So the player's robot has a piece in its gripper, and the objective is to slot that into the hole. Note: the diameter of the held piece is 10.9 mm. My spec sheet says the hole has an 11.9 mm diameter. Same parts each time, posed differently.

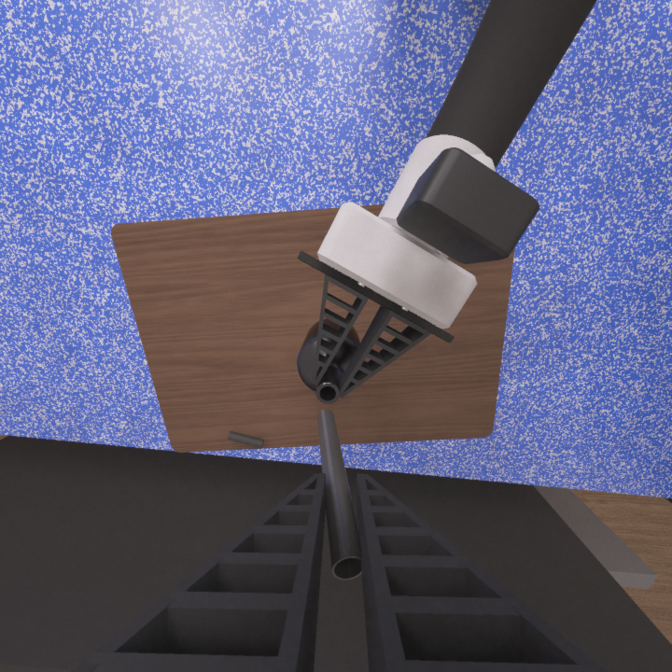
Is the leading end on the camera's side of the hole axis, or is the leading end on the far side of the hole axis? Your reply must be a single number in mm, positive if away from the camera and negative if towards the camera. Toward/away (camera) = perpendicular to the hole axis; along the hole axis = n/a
+0.5
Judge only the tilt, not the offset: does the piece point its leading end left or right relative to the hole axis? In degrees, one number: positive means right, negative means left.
-8
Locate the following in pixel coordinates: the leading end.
(325, 416)
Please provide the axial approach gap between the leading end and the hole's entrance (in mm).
27.6

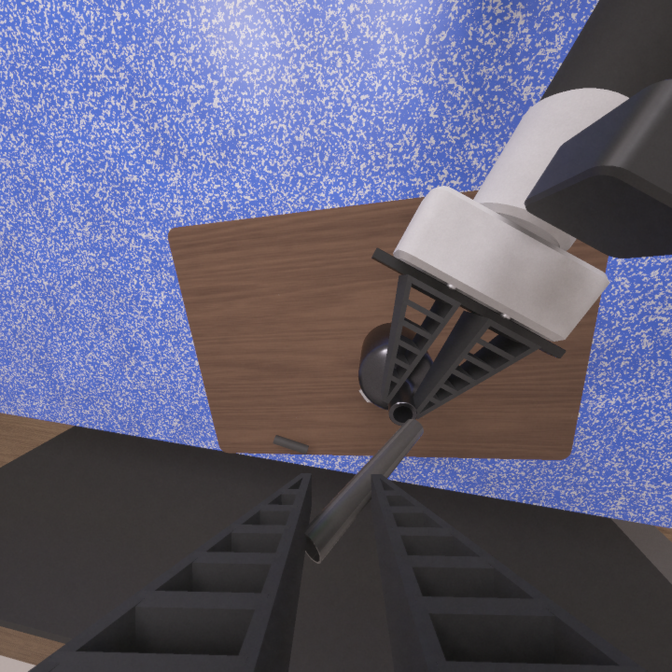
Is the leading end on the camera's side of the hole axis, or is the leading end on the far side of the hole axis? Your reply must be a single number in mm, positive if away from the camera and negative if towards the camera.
+1.6
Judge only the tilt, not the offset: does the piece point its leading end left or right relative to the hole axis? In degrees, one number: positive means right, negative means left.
+32
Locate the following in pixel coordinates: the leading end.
(414, 427)
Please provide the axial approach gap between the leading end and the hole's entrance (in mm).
11.6
